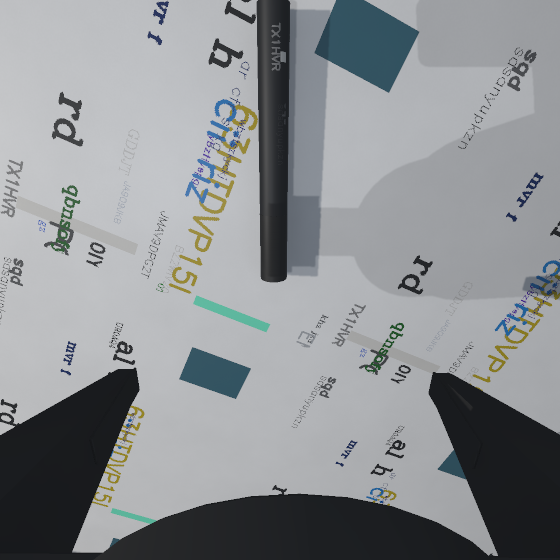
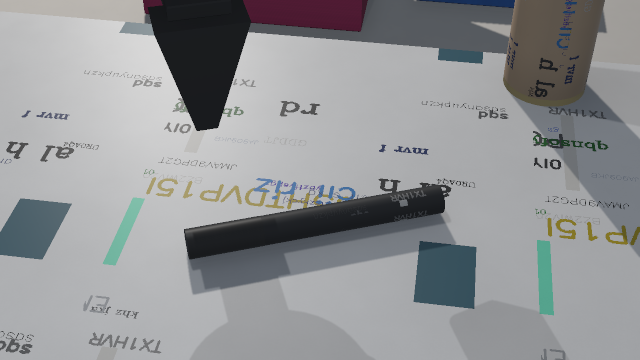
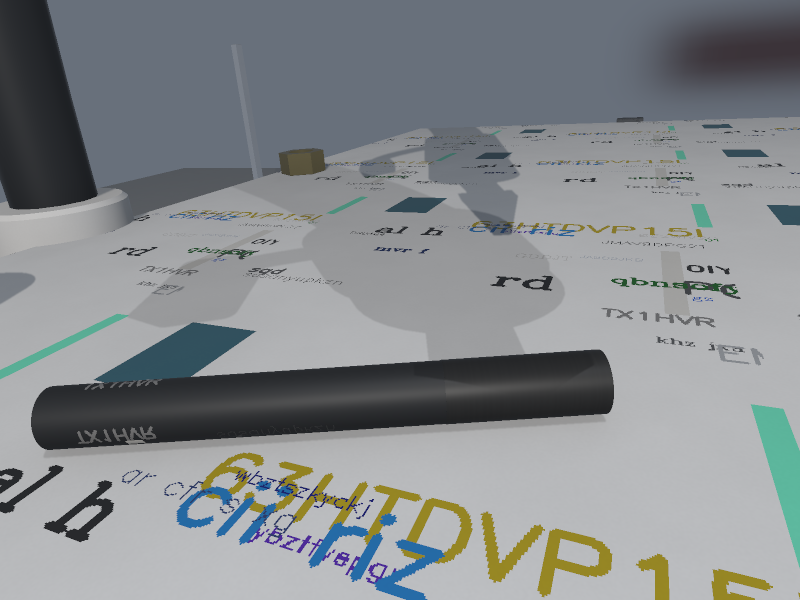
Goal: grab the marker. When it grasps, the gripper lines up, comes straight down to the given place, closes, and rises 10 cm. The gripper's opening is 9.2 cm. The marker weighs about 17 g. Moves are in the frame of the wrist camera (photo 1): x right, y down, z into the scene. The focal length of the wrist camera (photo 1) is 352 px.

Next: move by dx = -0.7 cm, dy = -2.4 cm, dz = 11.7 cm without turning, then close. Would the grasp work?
No.

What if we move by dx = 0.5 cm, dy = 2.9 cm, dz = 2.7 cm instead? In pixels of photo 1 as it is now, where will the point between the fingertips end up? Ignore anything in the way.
(297, 435)

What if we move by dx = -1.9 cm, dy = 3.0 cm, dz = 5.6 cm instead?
(243, 410)
